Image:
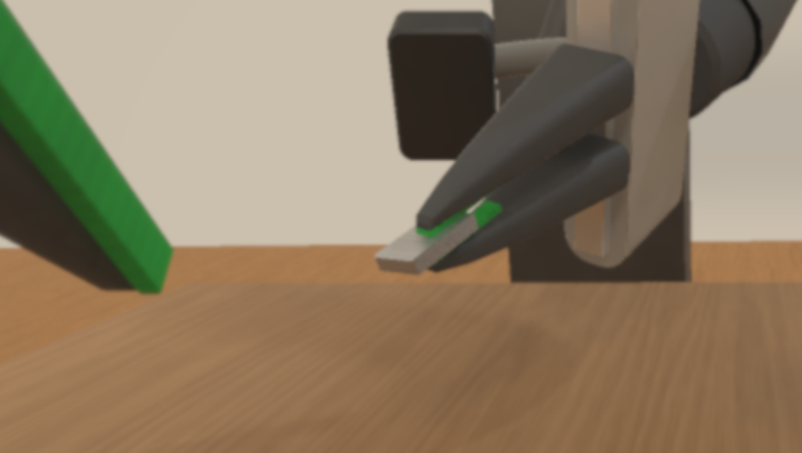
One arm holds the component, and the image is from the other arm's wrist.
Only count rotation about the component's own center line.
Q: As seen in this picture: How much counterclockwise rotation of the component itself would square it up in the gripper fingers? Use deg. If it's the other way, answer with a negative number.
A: -13
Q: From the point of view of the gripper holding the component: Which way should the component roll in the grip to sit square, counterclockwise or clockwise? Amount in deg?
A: Counterclockwise, 13 degrees
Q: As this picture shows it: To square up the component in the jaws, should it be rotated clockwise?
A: Yes
